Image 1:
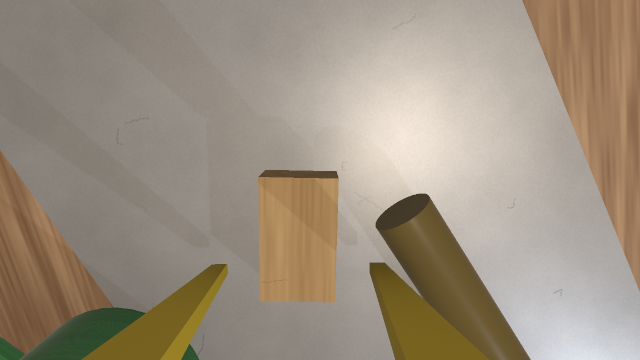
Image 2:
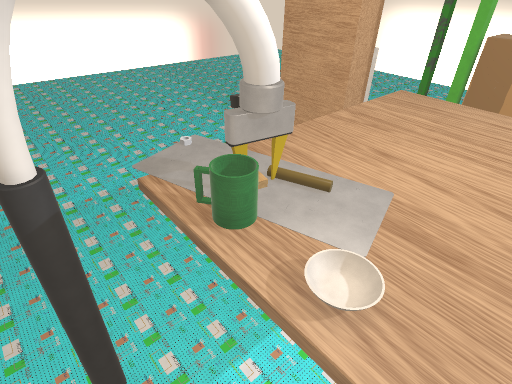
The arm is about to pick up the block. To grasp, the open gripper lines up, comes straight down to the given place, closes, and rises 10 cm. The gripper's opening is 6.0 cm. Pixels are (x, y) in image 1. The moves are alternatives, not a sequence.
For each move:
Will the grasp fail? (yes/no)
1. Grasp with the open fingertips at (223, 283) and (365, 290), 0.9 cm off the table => no
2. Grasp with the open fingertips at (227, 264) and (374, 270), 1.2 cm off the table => no
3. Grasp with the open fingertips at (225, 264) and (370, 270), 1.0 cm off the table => no
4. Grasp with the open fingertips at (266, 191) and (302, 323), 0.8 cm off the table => yes
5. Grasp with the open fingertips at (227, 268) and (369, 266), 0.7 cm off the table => no
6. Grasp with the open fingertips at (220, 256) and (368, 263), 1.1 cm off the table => no
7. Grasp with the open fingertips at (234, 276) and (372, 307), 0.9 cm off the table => yes
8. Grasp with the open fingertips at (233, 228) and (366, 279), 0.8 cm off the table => no
